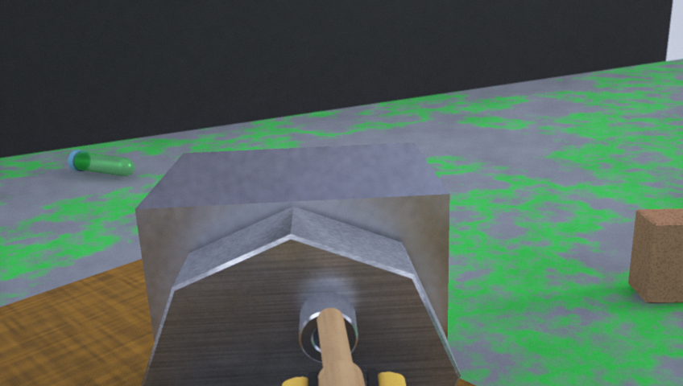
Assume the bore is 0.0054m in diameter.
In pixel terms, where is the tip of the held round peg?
[330, 318]

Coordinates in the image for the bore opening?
[328, 338]

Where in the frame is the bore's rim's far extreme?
[329, 351]

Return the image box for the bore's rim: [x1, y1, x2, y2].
[313, 324, 343, 351]

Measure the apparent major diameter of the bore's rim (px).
31 px

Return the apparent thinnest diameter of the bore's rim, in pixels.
27 px

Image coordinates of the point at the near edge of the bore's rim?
[327, 324]

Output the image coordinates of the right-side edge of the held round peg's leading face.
[343, 317]

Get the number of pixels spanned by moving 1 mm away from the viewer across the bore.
5.0

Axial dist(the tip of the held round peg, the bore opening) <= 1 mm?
yes

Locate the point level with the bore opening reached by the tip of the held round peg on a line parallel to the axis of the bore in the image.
[330, 318]

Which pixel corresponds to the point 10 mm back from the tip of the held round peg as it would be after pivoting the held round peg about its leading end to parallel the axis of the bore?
[331, 349]

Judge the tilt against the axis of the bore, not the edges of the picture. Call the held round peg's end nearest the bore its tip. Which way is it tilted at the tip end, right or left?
left

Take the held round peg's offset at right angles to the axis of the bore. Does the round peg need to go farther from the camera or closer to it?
Farther from the camera, by 4 mm.

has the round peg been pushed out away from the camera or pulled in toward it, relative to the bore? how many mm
pulled in toward the camera, 4 mm

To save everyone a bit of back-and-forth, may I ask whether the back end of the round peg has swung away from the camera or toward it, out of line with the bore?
Away

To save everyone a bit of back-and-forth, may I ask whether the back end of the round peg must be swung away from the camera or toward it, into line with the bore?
Toward

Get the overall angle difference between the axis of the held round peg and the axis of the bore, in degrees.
3.8°
